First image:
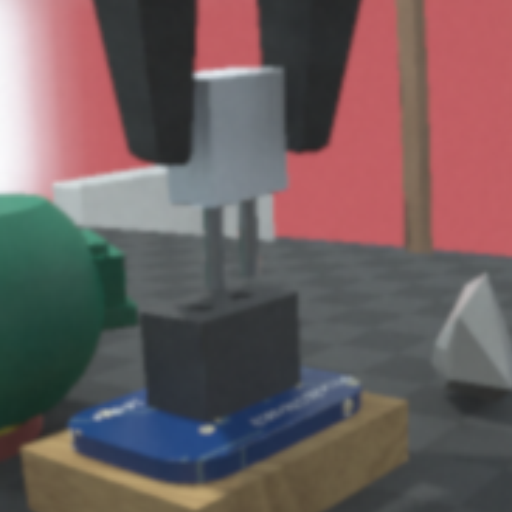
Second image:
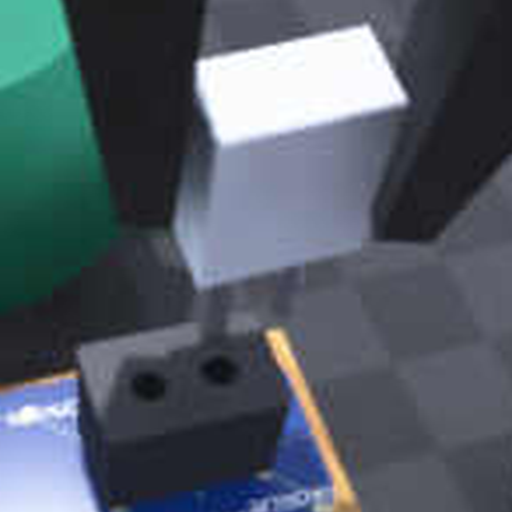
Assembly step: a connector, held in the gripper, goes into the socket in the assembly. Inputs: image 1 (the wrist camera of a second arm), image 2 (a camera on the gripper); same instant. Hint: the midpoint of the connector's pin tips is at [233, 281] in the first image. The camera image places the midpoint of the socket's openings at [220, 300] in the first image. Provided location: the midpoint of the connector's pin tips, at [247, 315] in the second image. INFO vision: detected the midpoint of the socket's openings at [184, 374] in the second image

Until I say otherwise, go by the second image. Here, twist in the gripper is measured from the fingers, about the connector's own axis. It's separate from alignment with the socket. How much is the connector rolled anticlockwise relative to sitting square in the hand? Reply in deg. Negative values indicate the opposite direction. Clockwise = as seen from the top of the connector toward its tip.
19
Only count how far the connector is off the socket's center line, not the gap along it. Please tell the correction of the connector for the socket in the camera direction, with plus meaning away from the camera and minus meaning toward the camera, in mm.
-9 mm
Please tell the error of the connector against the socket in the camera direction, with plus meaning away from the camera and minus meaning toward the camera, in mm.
+9 mm
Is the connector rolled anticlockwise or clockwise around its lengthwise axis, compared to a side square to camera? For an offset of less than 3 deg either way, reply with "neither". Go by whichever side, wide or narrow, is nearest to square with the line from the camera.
anticlockwise
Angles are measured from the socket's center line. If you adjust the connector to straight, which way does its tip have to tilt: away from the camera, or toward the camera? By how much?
Toward the camera, 4 degrees
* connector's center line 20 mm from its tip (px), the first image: [227, 151]
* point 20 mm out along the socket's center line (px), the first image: [211, 161]
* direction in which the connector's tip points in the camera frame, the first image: [0.04, 0.95, 0.29]
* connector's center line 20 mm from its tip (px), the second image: [274, 185]
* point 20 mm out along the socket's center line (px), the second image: [204, 241]
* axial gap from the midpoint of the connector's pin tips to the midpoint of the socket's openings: 1 mm
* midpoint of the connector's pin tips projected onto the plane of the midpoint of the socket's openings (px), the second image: [247, 319]
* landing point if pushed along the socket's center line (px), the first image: [233, 285]
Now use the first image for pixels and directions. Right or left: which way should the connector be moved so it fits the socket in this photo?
left
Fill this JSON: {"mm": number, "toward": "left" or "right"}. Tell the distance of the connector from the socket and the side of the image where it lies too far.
{"mm": 2, "toward": "right"}
